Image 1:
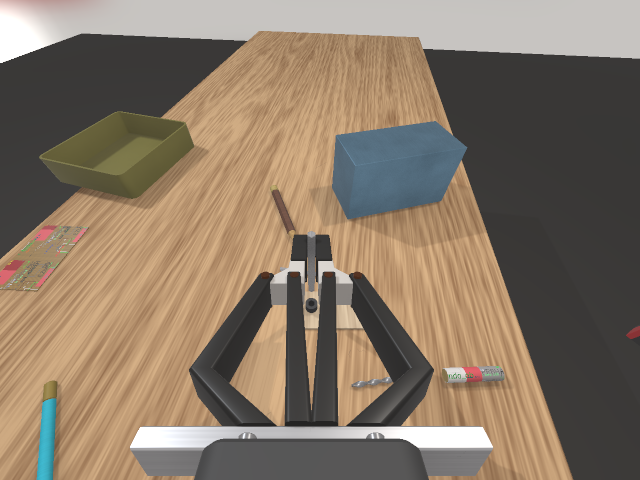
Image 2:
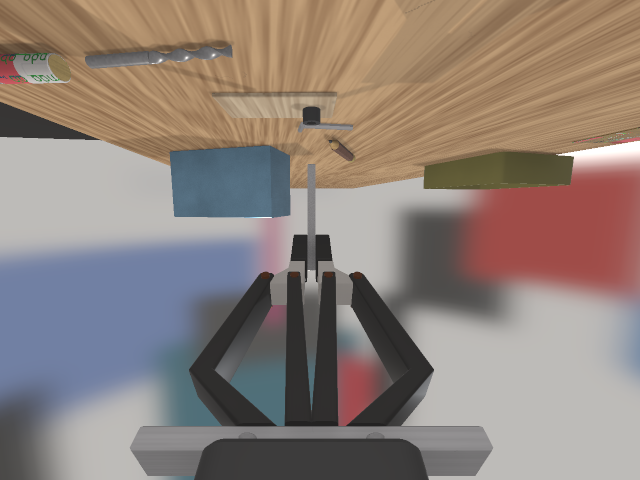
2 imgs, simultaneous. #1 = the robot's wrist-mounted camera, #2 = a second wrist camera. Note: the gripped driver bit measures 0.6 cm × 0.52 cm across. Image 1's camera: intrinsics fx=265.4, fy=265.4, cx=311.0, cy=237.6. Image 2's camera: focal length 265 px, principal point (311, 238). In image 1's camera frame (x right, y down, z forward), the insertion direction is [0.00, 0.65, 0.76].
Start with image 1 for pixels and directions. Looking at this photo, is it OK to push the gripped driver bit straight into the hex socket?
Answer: Yes. It's lined up and straight, so push it straight in.
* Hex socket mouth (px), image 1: (311, 303)
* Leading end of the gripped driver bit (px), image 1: (311, 289)
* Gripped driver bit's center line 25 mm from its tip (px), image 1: (311, 272)
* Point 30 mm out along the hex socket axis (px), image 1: (311, 286)
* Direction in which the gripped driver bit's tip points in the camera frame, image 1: [0.00, 0.65, 0.76]
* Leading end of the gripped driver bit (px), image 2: (311, 164)
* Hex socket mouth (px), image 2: (311, 123)
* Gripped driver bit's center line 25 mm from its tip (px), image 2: (311, 203)
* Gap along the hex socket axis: 25.6 mm
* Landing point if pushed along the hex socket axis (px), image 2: (311, 123)
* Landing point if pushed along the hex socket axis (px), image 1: (311, 303)
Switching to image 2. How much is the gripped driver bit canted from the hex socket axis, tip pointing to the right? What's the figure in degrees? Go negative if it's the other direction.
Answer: 0
